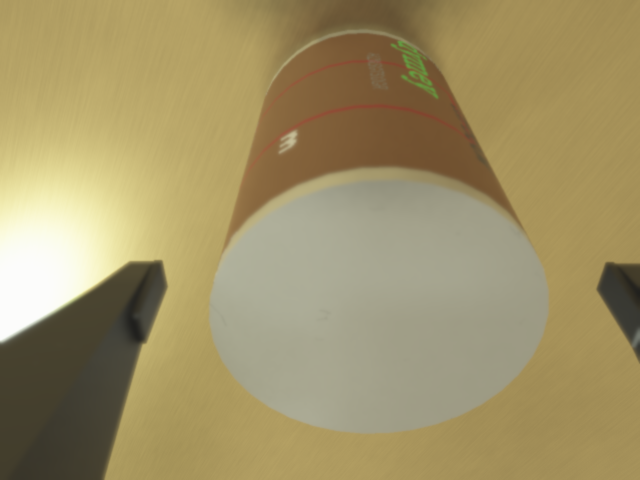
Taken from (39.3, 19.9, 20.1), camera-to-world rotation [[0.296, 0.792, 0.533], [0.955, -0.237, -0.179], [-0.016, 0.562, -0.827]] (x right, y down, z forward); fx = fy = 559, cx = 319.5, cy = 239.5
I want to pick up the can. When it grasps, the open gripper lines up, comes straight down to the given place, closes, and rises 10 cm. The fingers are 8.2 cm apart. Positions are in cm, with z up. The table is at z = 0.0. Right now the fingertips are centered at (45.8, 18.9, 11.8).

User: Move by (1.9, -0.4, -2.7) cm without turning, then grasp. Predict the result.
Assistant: It's held firmly, and lifts cleanly.
